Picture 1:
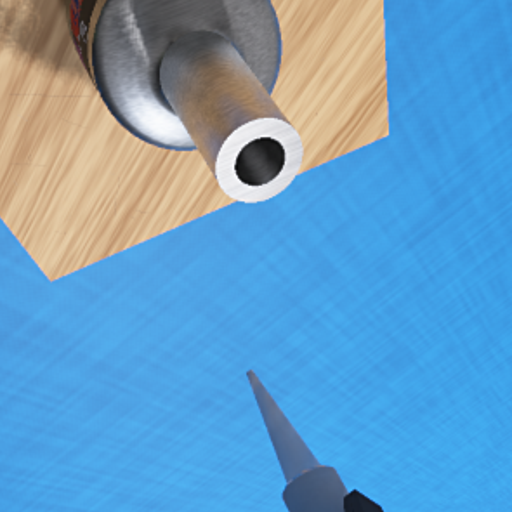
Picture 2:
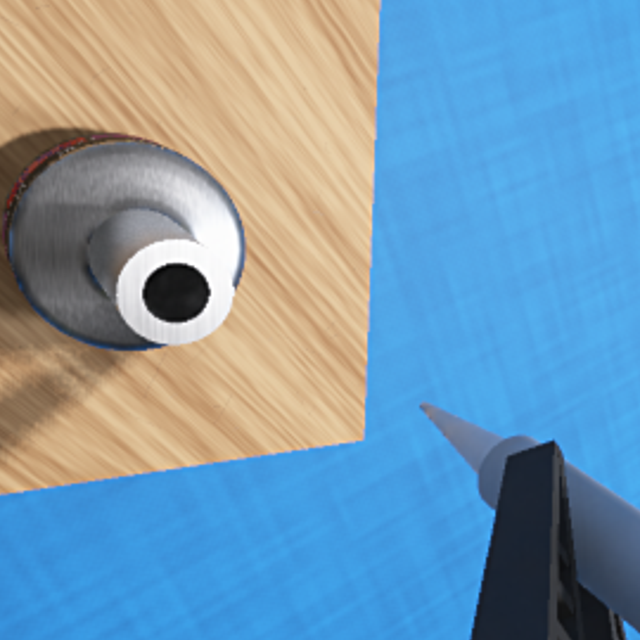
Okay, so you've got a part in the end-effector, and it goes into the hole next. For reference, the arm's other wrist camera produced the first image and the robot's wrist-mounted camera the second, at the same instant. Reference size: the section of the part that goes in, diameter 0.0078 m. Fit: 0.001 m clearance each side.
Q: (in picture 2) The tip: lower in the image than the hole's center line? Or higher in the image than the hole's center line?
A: lower
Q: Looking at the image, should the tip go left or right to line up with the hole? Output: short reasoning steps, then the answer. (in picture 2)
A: Tip at (424, 405), hole at (177, 293)
Gap along the axis ≈ 15.3 mm
Pushed straight in, it lands at (387, 378)
Its miss has a component of 197.1 px right
Scale that way ≈ 6.02 px/mm
Offset = 197.1 / 6.02 = 32.7 mm
Final answer: left
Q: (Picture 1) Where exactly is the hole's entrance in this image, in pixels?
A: (260, 162)
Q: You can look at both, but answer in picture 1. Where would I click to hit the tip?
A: (249, 372)
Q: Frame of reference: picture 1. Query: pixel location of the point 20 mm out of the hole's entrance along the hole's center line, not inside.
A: (309, 234)
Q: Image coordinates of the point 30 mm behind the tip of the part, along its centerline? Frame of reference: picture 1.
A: (311, 487)
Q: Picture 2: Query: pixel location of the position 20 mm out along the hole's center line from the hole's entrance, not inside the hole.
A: (209, 327)
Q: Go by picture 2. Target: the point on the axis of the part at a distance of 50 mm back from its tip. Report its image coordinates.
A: (597, 536)
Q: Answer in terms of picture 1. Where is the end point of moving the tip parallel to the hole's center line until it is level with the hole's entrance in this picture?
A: (222, 321)
